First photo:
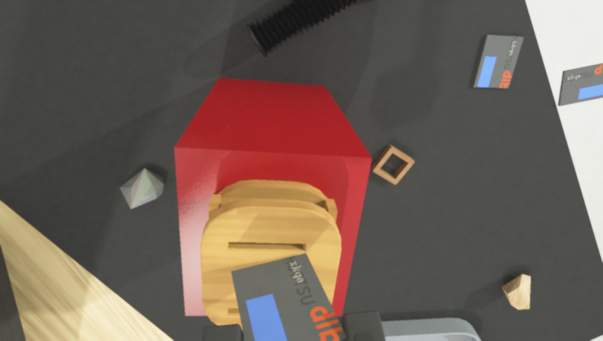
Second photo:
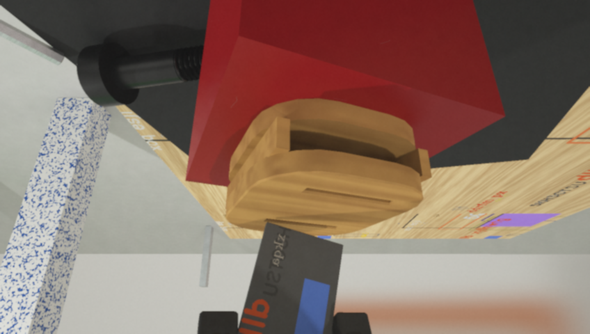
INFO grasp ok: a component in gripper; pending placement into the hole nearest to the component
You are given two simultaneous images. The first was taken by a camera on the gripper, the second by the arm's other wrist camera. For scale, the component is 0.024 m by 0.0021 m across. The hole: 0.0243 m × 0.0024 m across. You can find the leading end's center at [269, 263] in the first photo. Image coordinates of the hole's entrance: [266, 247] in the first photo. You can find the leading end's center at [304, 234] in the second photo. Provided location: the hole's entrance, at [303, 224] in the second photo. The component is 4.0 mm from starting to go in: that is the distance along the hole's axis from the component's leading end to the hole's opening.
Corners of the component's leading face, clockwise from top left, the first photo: [230, 270], [305, 252], [306, 257], [231, 275]
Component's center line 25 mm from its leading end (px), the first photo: [292, 330]
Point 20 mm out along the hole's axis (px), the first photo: [266, 293]
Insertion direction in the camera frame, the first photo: [-0.08, -0.43, 0.90]
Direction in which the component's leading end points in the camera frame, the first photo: [-0.31, -0.46, 0.83]
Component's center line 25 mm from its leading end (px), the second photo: [287, 324]
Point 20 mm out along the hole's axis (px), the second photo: [304, 292]
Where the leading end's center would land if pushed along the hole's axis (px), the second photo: [304, 221]
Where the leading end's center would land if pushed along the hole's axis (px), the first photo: [269, 255]
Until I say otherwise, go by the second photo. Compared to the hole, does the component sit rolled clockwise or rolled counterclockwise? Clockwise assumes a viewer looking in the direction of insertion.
Counterclockwise
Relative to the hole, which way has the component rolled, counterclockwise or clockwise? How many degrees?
Counterclockwise, 8°
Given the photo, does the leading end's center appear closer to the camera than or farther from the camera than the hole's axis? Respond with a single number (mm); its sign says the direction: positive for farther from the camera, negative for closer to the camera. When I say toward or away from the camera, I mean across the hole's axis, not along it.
-4
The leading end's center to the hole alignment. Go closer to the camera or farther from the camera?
Farther
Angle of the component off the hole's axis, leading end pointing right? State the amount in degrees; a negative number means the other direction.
11
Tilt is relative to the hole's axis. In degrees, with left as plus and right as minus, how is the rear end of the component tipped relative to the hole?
+11°
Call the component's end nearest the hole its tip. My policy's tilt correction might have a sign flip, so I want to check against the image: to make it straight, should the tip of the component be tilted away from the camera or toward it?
The tip should be tilted toward the camera.
